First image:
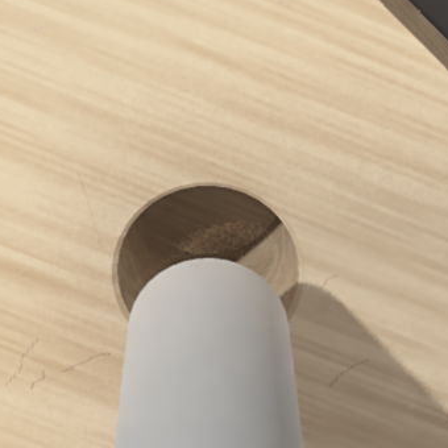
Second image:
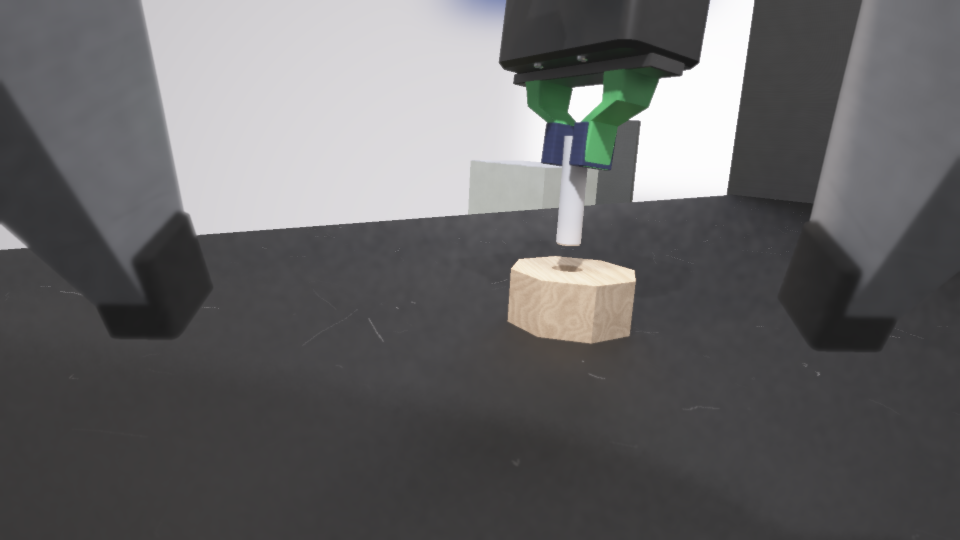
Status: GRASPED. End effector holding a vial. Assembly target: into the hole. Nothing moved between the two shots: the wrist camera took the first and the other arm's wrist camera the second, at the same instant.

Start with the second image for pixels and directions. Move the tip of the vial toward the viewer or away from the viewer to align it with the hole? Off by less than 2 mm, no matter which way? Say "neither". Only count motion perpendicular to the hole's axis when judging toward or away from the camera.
neither

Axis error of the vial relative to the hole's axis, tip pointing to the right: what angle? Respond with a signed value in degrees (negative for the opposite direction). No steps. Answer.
0
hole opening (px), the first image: [207, 273]
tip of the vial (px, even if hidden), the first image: [208, 328]
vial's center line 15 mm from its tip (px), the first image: [208, 412]
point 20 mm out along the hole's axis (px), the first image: [208, 370]
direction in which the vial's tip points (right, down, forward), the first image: [0.03, -0.26, 0.97]
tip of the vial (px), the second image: [568, 244]
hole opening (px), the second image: [567, 268]
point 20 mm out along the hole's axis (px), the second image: [570, 232]
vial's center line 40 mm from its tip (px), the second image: [574, 170]
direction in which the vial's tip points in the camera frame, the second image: [-0.05, 0.98, 0.22]
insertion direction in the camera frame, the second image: [-0.05, 0.98, 0.22]
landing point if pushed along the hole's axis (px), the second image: [566, 268]
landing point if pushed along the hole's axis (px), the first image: [208, 266]

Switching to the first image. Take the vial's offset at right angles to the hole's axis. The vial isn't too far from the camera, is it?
No, it isn't.

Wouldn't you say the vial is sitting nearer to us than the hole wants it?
Yes
